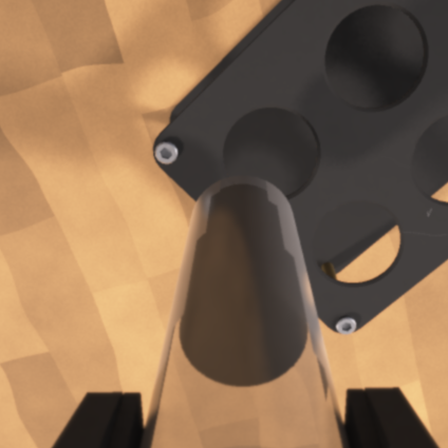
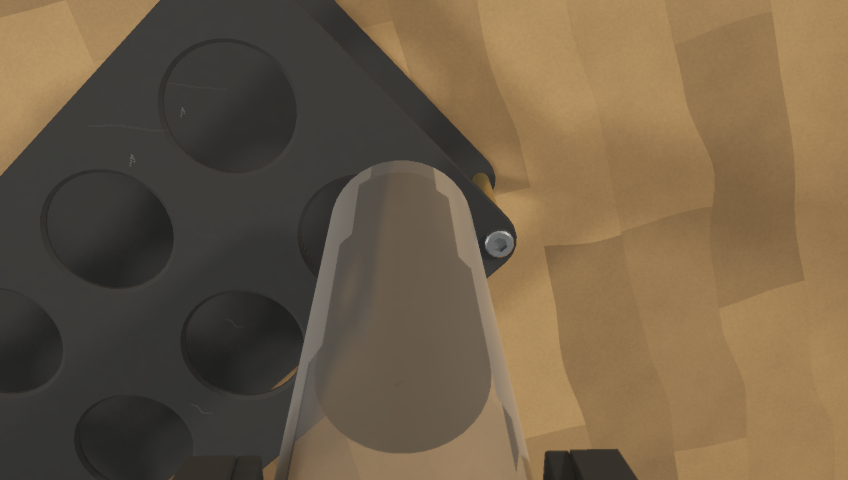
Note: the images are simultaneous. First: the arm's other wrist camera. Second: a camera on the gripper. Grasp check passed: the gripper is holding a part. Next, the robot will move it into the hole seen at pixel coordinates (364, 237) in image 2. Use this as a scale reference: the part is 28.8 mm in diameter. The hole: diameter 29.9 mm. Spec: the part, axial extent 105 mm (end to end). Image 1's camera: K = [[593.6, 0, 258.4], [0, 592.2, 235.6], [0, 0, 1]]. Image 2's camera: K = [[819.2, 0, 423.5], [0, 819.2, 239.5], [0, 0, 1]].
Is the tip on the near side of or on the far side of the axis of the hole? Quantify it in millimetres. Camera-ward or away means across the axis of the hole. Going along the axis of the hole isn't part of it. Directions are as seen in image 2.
Near side, 13.4 mm
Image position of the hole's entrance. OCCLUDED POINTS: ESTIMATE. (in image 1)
(270, 155)
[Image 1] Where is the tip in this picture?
(242, 223)
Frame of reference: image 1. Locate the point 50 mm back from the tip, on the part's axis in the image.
(243, 311)
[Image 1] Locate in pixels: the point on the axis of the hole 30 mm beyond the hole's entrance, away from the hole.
(275, 183)
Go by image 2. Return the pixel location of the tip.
(401, 226)
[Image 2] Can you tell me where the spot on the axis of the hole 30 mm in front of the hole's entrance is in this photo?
(358, 291)
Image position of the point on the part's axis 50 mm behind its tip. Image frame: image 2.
(402, 349)
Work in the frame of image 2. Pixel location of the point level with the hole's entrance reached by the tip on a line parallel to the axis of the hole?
(401, 186)
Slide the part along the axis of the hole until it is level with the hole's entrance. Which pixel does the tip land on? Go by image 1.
(242, 194)
